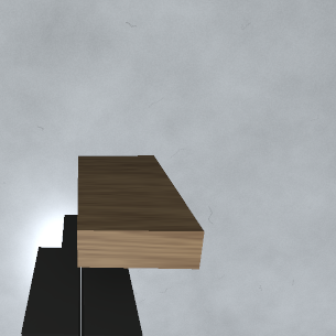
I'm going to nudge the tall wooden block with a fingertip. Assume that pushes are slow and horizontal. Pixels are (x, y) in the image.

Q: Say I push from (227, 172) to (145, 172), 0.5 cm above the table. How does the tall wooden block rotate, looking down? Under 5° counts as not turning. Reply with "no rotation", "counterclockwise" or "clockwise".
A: no rotation

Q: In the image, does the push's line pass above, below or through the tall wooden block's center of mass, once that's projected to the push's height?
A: Through it

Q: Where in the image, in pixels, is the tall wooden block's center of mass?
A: (124, 198)

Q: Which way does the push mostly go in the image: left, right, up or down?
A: left
